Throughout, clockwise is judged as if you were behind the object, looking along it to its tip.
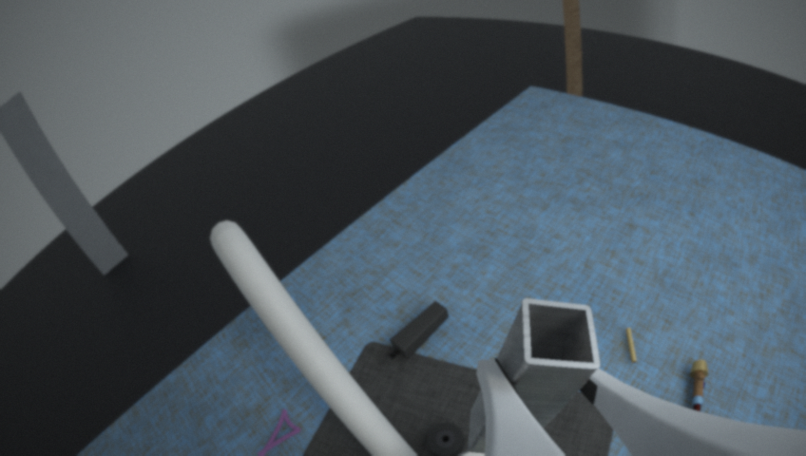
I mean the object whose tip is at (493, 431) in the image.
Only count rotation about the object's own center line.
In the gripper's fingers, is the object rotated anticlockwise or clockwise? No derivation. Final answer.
Clockwise
